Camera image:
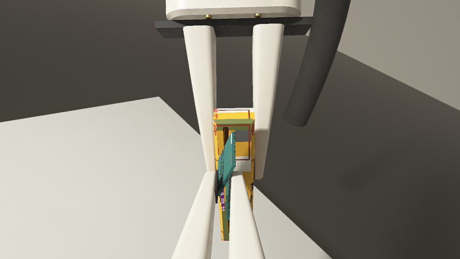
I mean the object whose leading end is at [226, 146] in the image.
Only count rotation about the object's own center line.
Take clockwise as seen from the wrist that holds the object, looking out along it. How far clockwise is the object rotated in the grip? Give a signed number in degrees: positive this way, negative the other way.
+23
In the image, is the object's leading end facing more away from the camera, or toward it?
away
